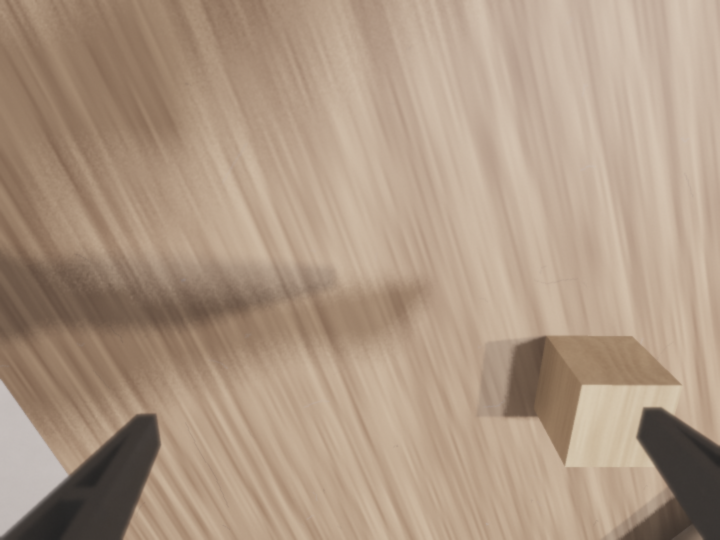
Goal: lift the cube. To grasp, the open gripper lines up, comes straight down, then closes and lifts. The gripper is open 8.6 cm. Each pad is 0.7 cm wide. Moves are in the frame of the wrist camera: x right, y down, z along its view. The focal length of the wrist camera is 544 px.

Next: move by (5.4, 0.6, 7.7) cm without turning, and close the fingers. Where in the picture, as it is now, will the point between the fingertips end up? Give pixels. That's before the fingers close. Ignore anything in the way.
(552, 375)

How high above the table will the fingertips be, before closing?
1.2 cm

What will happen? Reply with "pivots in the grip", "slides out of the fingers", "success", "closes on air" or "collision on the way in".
success

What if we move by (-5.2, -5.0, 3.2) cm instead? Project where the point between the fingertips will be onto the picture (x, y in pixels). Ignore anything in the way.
(172, 178)
